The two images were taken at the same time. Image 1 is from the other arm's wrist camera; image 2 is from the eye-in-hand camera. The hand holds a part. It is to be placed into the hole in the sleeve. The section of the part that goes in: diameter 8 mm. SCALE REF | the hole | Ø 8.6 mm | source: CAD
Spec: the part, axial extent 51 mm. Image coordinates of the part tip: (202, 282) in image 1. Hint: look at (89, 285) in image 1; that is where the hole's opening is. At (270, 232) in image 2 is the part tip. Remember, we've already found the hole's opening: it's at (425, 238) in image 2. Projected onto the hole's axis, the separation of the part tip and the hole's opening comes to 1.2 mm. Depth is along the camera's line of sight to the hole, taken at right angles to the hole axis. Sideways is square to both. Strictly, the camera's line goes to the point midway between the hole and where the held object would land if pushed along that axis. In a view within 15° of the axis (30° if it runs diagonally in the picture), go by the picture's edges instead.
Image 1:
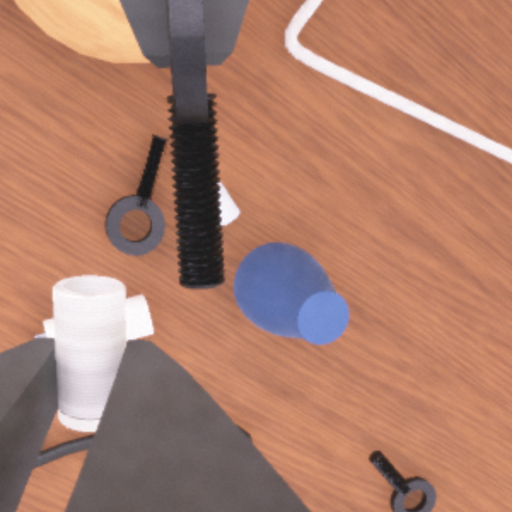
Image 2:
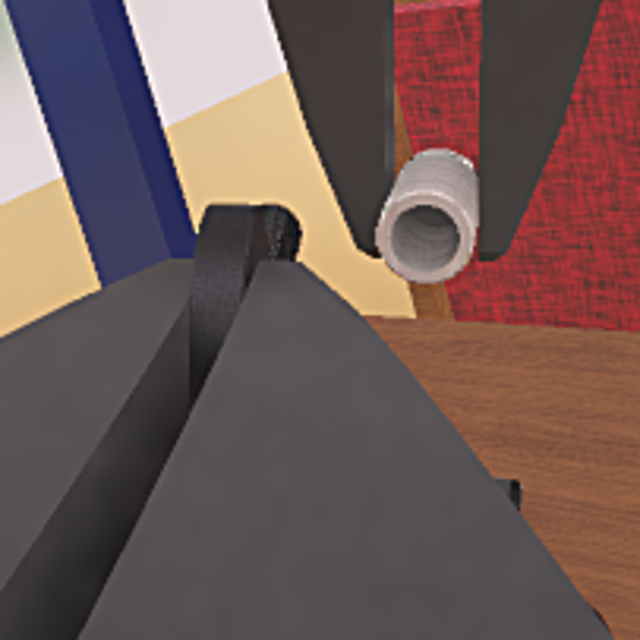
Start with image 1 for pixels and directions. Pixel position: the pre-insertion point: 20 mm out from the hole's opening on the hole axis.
(86, 164)
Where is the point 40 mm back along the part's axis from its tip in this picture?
(187, 23)
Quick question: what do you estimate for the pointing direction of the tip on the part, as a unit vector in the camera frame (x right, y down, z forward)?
[0.04, 0.92, 0.39]
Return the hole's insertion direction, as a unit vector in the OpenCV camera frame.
[-0.04, 0.92, 0.38]
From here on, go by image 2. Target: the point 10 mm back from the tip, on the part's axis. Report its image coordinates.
(262, 255)
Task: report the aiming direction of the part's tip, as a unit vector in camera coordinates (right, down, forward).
[-0.02, -0.30, 0.95]
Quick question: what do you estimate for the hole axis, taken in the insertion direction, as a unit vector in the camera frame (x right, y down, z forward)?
[0.06, -0.31, 0.95]
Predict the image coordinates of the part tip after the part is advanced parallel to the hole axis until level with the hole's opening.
(272, 230)
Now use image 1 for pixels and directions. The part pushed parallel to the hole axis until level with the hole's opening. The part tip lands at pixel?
(201, 289)
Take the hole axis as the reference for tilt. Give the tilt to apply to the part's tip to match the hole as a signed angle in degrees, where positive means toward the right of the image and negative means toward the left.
-5.0°
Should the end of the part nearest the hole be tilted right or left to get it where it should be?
left
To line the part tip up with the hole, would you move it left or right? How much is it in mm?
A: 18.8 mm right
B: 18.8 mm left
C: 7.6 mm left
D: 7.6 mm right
B
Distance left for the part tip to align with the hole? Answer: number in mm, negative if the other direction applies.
18.8
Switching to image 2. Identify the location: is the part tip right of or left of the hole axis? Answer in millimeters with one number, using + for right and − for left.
-17.2
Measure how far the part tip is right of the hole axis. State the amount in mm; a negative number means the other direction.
-17.2
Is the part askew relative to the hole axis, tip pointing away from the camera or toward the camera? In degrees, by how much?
Away, 2.5°
